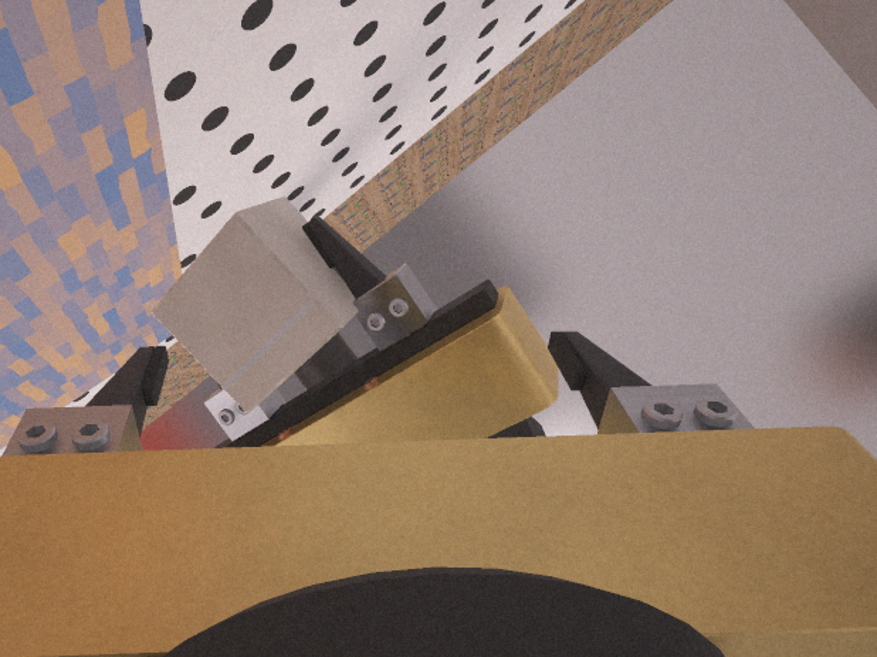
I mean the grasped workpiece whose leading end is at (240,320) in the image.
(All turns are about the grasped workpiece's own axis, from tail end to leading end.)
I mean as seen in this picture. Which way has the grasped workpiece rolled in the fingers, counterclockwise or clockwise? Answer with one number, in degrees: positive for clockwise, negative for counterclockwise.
-9

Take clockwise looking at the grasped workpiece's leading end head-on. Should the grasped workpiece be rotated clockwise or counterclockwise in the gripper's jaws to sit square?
clockwise

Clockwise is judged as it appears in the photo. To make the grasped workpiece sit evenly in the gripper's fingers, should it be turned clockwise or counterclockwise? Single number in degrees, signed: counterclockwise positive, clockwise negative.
-9

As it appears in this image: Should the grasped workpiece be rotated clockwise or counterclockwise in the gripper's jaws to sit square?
clockwise

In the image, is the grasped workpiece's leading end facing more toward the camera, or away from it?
toward
